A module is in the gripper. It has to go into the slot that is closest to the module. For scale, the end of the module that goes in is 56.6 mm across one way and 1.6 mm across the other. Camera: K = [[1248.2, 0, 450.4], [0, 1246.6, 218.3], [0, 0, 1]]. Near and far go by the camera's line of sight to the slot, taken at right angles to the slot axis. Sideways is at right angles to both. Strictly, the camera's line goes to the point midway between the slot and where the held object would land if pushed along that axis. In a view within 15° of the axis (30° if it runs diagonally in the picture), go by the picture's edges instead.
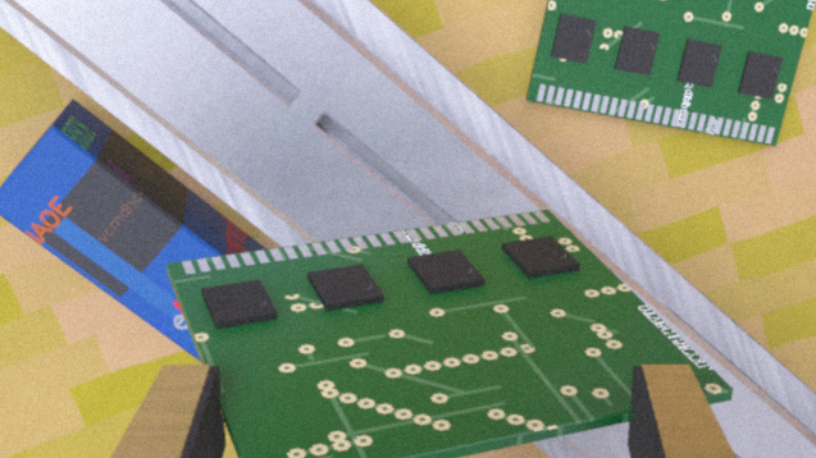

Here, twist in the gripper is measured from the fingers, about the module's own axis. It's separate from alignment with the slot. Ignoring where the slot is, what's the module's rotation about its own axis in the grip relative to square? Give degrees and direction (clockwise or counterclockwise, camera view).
2° clockwise

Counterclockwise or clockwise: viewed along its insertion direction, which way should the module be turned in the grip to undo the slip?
It should be turned counterclockwise in the grip.

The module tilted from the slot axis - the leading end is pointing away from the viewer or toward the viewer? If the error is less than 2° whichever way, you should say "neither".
Toward

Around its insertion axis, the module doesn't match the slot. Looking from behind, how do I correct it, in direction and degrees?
Clockwise by 43°

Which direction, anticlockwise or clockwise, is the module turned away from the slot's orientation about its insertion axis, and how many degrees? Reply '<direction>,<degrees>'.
anticlockwise,43

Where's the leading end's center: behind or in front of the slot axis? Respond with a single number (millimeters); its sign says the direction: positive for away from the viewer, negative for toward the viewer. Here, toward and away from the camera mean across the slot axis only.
-12.1

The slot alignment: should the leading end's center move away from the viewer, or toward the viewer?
Away

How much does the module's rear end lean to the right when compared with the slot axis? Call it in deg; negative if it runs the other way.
+7

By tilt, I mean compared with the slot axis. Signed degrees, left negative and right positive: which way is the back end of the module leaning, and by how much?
+7°
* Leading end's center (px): (367, 239)
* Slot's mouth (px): (455, 231)
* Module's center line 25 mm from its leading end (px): (428, 326)
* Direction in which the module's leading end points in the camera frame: [-0.37, -0.42, 0.83]
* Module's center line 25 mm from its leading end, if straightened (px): (386, 295)
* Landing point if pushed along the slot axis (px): (353, 200)
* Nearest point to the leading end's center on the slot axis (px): (480, 273)
